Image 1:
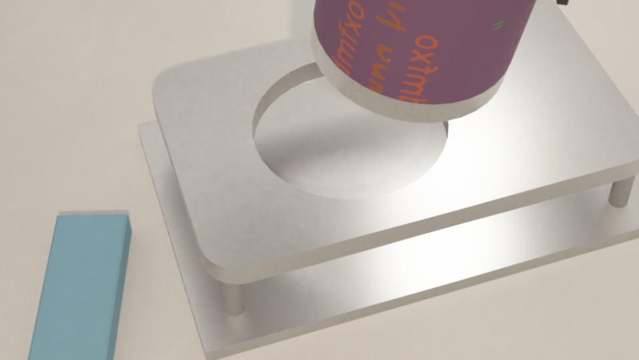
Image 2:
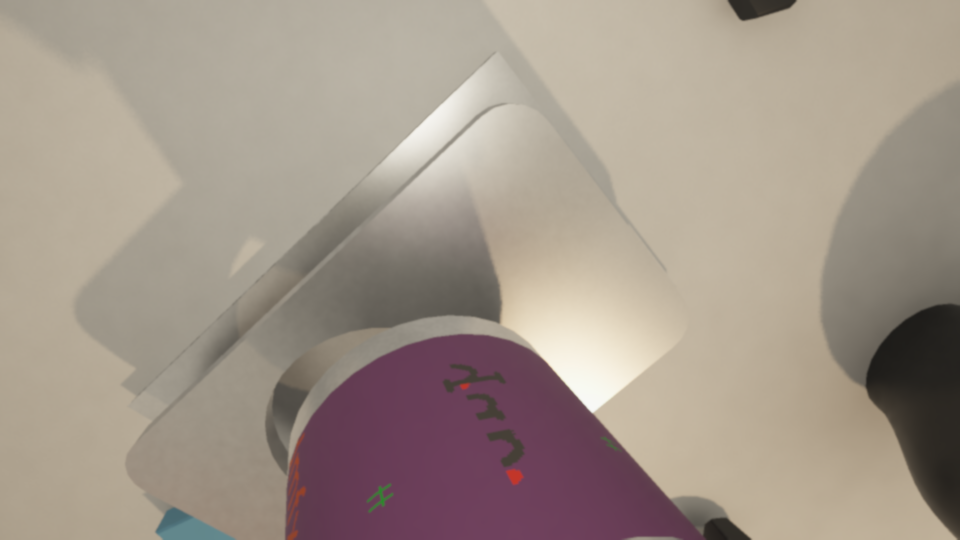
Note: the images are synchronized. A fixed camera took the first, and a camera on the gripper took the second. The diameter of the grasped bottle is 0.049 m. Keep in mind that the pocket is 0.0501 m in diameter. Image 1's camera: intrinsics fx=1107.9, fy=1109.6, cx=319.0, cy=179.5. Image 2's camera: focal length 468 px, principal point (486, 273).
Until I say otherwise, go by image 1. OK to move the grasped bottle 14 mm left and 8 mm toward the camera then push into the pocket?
Not yet. Tilt the grasped bottle's rear end 9.8° left and 3.8° away from the camera, pivoting on its leading end. Then make that move, and slide it straight in.
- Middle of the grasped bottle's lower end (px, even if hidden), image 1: (407, 51)
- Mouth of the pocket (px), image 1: (350, 123)
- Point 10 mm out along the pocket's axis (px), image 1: (349, 95)
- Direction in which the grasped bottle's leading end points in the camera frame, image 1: [-0.14, 0.59, 0.79]
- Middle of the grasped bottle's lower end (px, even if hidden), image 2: (431, 430)
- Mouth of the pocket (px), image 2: (383, 426)
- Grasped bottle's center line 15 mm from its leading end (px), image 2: (454, 491)
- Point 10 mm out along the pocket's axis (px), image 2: (381, 457)
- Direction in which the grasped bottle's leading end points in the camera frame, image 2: [-0.34, -0.35, 0.87]
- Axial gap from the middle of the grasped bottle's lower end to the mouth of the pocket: 18 mm
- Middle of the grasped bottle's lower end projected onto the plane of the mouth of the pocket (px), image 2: (426, 376)
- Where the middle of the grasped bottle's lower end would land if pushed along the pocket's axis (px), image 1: (404, 103)
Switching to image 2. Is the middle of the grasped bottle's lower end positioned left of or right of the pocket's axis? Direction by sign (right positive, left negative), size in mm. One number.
10
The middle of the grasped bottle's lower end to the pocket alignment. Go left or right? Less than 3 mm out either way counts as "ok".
Left
